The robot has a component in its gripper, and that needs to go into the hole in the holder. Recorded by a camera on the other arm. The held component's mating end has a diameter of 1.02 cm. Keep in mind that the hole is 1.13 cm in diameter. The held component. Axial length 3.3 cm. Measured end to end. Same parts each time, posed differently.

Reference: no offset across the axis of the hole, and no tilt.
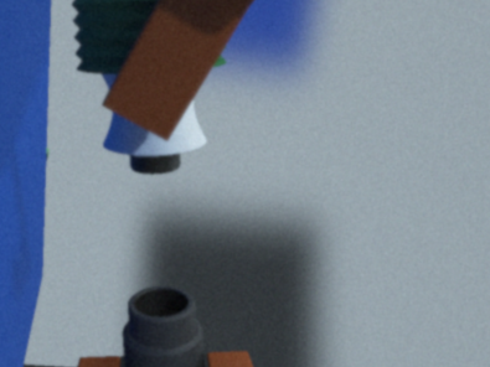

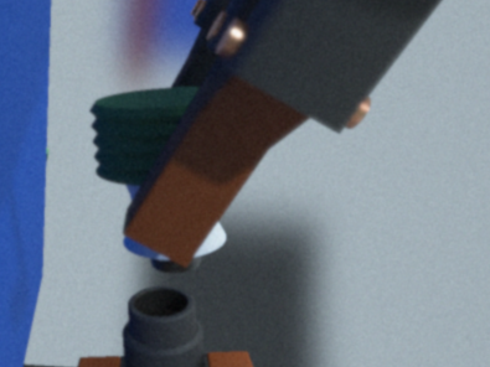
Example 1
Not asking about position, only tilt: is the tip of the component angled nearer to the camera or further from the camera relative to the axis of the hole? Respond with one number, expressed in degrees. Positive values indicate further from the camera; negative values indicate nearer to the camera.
-2

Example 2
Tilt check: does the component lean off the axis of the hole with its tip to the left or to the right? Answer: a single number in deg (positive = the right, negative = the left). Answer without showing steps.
2

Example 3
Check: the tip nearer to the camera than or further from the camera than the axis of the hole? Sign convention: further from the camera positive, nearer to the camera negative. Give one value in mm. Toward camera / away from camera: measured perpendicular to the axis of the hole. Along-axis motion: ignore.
-4.3
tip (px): (175, 262)
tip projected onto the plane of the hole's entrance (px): (177, 312)

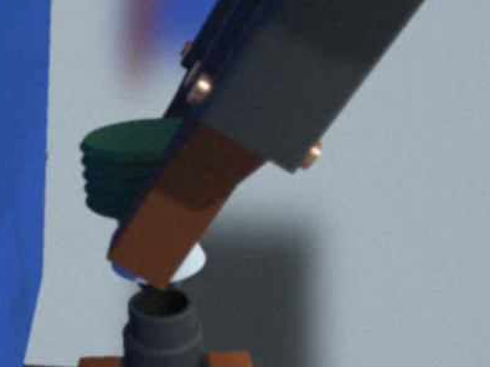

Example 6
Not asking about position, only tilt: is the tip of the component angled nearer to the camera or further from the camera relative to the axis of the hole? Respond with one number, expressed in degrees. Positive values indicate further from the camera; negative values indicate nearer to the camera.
1

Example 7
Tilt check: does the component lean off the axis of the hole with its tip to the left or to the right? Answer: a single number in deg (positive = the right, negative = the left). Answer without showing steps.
2

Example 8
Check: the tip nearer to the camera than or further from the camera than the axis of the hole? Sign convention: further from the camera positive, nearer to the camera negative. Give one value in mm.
3.9
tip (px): (159, 280)
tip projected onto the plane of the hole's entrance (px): (159, 292)
